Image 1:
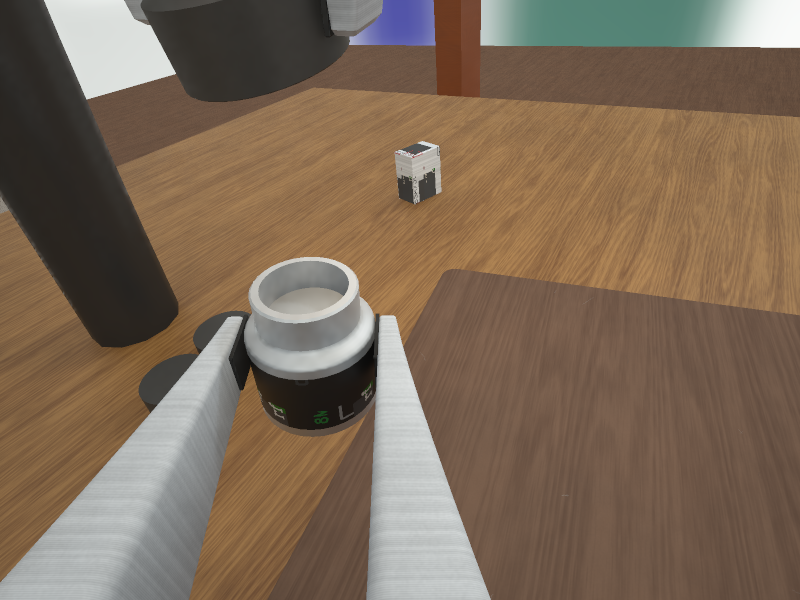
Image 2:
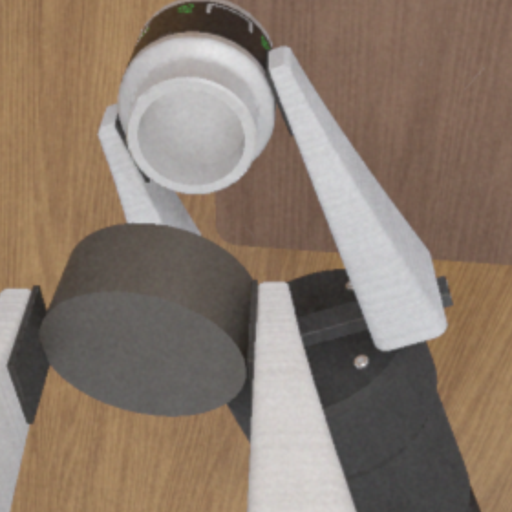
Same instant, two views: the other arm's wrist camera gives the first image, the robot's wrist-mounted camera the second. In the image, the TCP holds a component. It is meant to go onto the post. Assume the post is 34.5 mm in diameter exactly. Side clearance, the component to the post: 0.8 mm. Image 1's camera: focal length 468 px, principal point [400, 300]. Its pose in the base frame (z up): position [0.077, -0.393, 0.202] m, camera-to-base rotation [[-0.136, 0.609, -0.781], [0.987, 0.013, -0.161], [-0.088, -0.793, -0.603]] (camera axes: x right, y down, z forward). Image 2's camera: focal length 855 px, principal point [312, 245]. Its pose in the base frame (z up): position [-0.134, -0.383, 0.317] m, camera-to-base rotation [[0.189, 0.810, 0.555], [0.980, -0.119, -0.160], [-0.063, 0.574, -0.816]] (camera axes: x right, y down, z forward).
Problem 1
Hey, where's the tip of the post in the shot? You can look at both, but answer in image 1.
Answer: [304, 285]
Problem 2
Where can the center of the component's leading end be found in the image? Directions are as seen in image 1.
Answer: [267, 61]
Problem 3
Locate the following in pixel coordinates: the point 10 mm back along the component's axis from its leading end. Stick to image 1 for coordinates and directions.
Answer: [249, 13]
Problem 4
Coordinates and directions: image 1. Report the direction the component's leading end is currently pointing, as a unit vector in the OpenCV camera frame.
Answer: [0.19, 0.66, 0.72]
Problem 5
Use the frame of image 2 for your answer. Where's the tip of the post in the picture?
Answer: [191, 139]
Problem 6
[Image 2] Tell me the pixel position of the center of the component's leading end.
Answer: [163, 290]
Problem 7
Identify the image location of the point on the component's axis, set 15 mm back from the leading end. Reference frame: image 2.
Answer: [145, 350]
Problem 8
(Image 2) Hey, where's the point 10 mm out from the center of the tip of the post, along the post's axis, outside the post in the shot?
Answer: [187, 157]
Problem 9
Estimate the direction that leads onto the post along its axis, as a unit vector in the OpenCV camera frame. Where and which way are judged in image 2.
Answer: [-0.03, -0.57, 0.82]
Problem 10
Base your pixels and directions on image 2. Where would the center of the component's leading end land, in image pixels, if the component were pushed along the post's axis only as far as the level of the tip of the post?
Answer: [192, 140]
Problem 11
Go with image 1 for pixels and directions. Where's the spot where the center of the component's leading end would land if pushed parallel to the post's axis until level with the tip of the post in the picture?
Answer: [304, 286]
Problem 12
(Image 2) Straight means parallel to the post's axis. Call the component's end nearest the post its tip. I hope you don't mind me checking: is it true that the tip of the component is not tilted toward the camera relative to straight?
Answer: No
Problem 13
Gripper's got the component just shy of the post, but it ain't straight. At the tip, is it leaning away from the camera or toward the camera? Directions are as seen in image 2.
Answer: Toward
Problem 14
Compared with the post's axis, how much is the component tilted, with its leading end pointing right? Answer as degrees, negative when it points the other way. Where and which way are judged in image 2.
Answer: +4.4
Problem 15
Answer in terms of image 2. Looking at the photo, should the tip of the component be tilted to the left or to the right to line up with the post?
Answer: To the left.
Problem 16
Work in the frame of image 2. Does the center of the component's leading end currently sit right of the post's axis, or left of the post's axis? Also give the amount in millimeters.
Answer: Right, 0.3 mm
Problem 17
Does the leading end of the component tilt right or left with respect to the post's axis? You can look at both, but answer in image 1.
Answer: Right
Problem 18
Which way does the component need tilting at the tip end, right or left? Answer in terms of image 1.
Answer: Left
